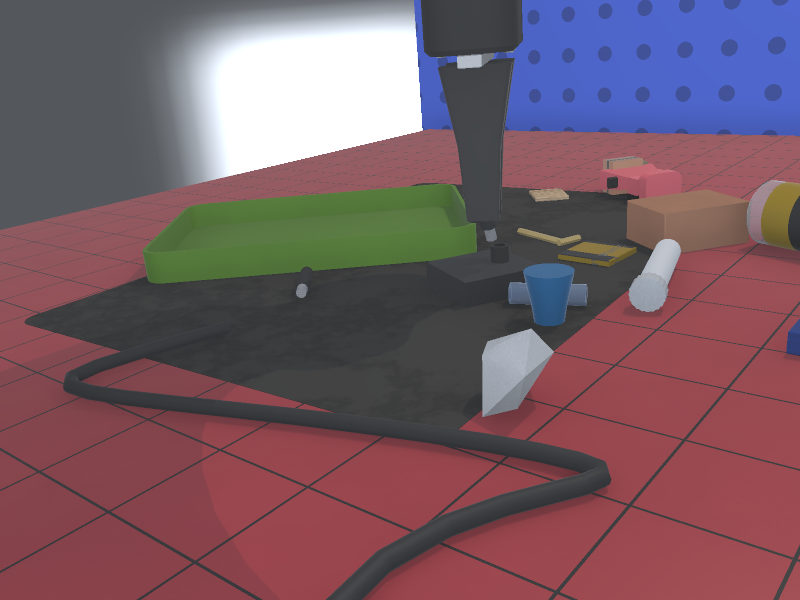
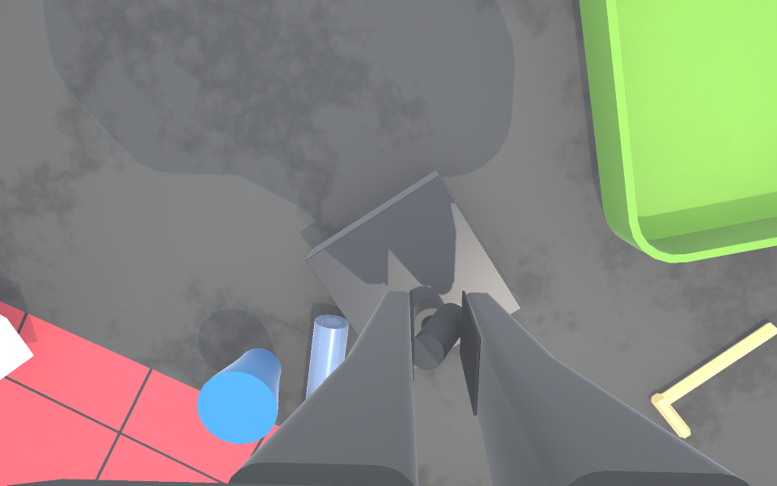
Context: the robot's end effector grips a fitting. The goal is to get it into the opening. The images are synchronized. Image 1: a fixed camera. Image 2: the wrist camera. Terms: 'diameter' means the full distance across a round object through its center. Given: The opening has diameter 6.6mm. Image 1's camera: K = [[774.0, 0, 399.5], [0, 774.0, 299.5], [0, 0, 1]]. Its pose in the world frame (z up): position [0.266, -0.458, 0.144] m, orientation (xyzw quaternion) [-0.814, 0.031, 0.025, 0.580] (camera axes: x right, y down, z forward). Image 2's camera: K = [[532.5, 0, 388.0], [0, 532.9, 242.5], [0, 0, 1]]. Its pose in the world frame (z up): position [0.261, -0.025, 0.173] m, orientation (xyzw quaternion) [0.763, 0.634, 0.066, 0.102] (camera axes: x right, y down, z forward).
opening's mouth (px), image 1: [499, 245]
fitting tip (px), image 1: [491, 239]
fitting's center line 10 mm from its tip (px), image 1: [488, 224]
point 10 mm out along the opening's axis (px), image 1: [498, 228]
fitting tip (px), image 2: [455, 313]
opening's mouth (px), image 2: [432, 325]
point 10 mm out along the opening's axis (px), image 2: [433, 339]
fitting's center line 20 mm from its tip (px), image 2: [443, 329]
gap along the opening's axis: 1.9 mm
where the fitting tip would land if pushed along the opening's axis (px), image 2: [455, 311]
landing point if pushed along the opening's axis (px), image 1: [491, 242]
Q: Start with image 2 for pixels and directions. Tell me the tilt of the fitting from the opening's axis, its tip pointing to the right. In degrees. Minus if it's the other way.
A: +13
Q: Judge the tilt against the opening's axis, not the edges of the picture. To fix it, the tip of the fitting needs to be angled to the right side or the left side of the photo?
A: It needs to be angled to the left side.
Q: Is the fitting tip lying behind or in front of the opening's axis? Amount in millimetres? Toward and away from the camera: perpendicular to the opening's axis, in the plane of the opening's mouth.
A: in front, 3.3 mm
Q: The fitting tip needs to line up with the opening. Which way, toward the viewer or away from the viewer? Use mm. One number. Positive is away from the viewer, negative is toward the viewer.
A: +3.3
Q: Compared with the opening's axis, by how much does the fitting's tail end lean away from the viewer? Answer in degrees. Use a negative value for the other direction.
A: -12
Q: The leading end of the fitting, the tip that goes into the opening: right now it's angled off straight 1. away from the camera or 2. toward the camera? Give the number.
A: 1
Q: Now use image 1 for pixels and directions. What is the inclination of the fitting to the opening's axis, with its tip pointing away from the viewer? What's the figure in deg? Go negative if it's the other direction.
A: +14
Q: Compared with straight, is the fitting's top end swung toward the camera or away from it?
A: The top end is swung toward the camera.
